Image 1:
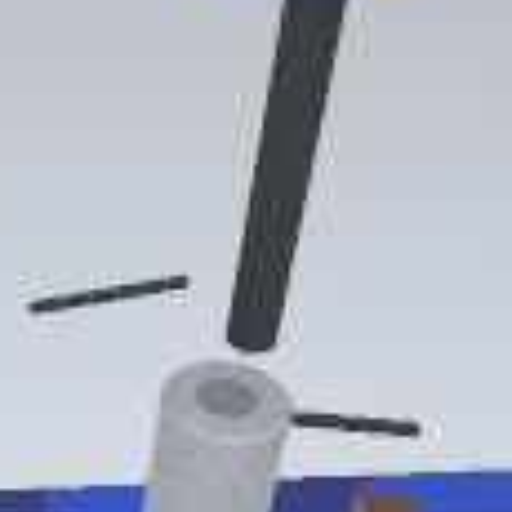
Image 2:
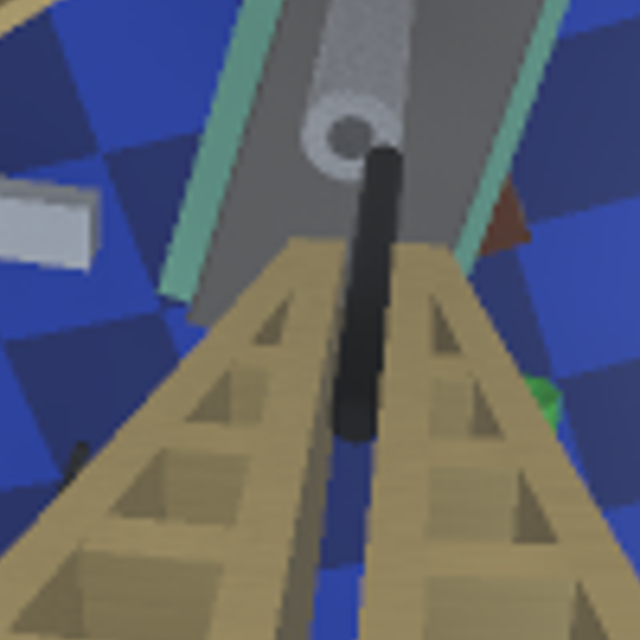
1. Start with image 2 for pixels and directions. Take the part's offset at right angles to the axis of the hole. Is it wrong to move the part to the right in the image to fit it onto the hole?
Yes
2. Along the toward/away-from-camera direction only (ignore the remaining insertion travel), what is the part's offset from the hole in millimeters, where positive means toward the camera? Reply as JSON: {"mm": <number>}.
{"mm": -0.7}
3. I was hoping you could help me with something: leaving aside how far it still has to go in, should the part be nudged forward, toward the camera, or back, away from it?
forward
